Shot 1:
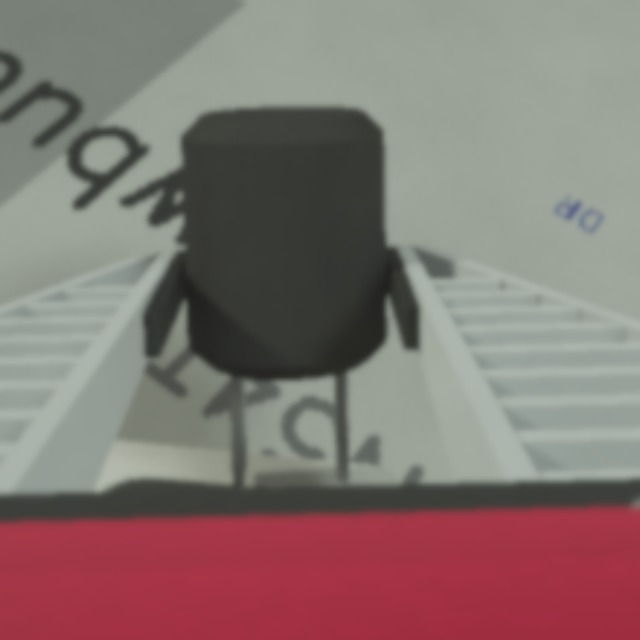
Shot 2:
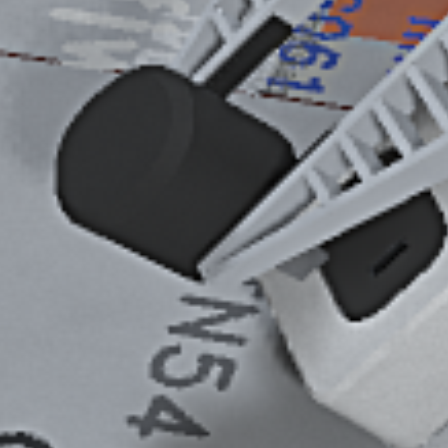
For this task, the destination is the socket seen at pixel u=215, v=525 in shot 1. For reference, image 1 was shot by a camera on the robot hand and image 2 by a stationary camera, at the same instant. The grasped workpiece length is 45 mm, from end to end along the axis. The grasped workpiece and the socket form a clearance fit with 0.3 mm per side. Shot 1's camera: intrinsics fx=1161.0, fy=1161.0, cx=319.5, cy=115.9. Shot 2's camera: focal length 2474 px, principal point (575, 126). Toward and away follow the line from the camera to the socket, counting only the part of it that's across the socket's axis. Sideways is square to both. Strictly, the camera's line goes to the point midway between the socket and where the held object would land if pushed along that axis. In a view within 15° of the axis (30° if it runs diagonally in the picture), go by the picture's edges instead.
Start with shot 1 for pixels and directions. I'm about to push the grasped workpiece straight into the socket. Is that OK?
Not yet. Tilt the grasped workpiece's back end 7° right, pivoting on its tip. Shift the grasped workpiece 8.3 mm left and 11.2 mm toward the camera. Then guide it straight in.
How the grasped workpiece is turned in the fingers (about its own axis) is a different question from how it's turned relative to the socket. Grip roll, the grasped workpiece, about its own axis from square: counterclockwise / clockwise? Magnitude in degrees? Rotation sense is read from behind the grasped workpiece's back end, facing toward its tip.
0°
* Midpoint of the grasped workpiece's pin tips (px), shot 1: (291, 474)
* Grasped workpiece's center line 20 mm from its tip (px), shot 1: (287, 316)
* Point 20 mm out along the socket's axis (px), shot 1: (232, 357)
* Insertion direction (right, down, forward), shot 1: [-0.10, 0.99, 0.11]
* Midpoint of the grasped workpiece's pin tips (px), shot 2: (300, 240)
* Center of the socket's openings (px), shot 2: (374, 232)
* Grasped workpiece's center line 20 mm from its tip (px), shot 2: (221, 198)
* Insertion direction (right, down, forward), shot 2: [0.56, 0.46, 0.69]
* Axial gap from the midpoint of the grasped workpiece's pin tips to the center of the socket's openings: 2.0 mm
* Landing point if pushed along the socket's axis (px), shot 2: (308, 245)
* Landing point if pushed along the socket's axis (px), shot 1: (289, 490)
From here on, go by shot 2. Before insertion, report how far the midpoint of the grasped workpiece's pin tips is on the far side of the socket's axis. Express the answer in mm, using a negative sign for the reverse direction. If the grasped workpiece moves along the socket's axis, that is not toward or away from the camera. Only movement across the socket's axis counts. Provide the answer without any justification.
+11.6
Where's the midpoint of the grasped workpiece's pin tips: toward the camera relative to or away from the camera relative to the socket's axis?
Away
